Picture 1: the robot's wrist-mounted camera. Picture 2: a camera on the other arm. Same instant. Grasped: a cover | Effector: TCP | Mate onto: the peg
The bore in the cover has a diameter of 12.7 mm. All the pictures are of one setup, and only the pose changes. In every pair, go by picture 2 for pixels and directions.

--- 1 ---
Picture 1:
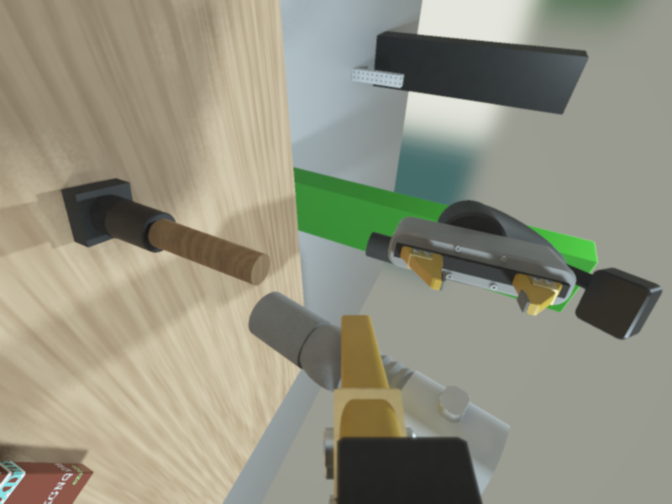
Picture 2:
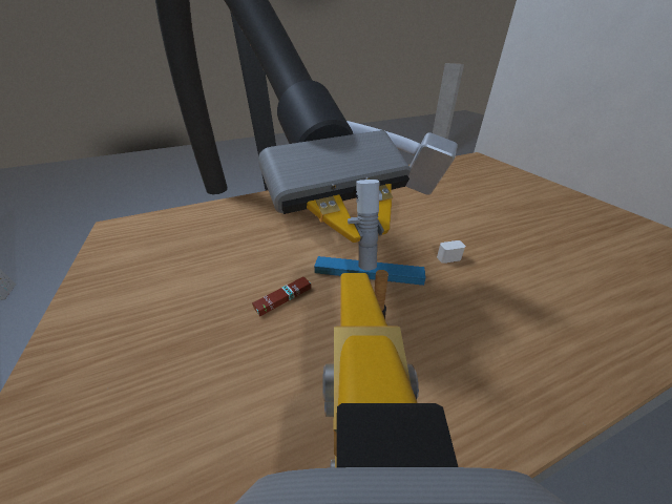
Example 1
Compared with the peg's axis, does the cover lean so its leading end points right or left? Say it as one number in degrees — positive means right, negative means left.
4
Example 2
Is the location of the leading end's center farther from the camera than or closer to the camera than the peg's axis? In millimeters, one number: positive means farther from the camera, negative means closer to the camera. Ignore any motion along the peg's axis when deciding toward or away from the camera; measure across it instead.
1.8

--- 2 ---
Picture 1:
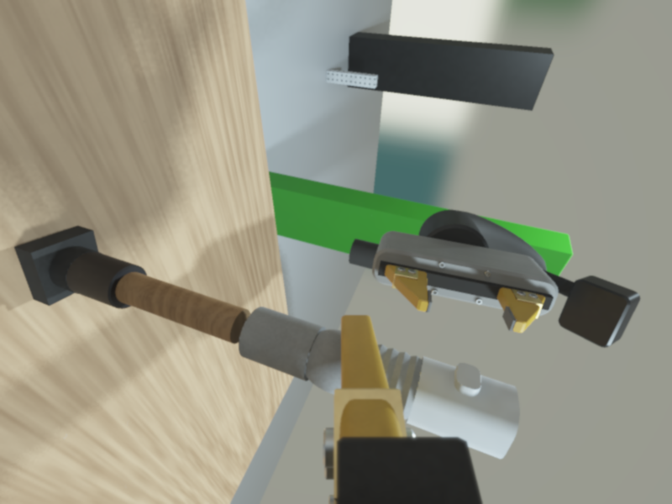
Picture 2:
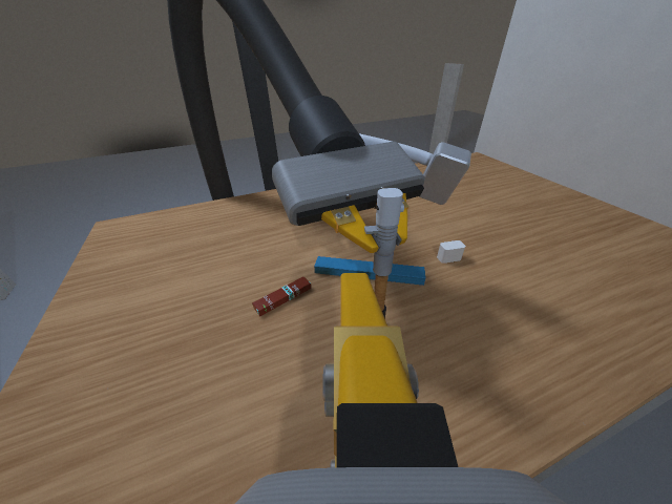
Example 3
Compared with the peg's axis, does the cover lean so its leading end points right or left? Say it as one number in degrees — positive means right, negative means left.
0
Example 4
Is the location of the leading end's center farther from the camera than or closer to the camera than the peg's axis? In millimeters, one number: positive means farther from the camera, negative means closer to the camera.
-0.2

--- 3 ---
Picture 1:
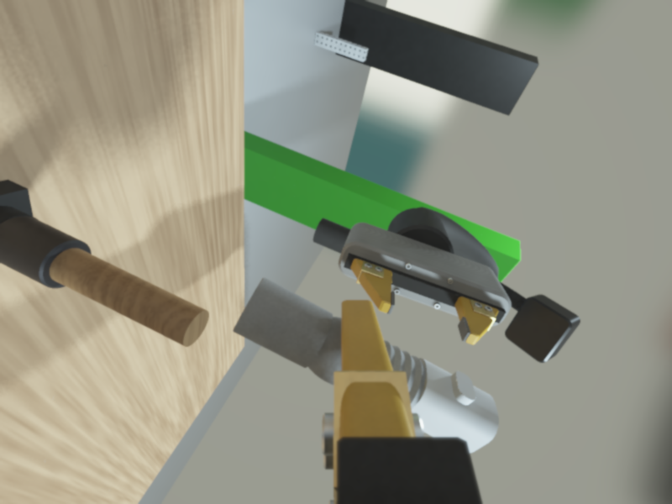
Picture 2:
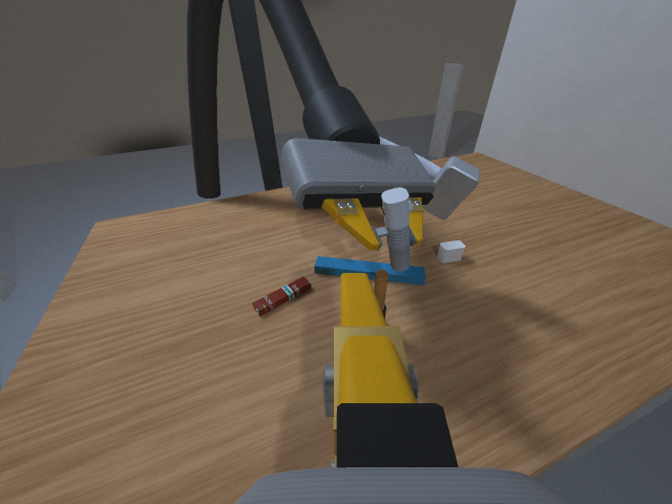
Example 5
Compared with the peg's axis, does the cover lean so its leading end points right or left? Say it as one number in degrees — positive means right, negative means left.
8
